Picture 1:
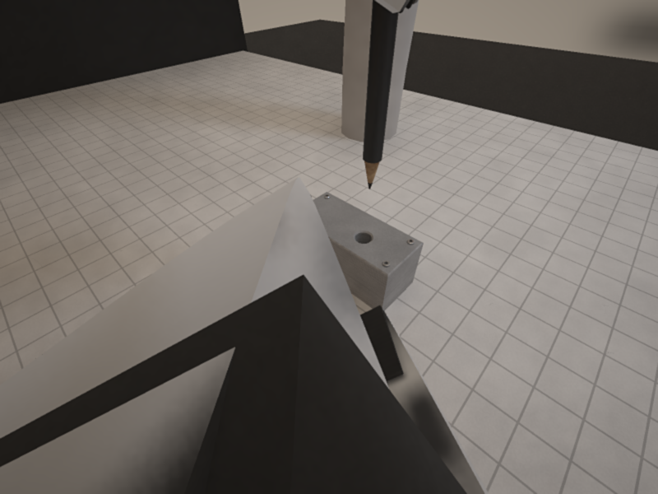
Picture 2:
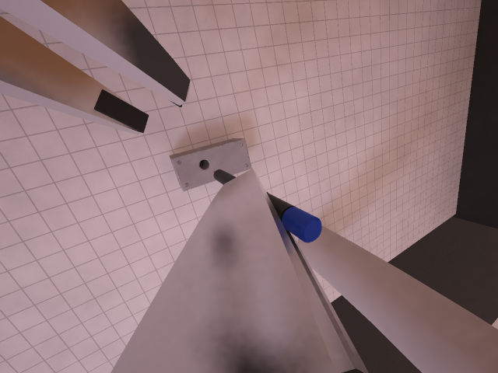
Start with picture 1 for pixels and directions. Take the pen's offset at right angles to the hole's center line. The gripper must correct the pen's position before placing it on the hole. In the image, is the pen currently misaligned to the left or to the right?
To the right
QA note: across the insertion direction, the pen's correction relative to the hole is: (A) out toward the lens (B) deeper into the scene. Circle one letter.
A
